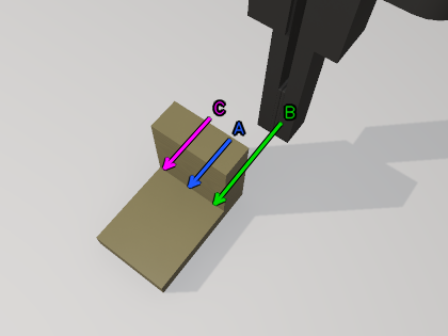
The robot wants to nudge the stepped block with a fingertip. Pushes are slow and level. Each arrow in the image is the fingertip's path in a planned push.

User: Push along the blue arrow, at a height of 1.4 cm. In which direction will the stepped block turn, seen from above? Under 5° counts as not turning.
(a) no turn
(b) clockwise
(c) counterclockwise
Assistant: a
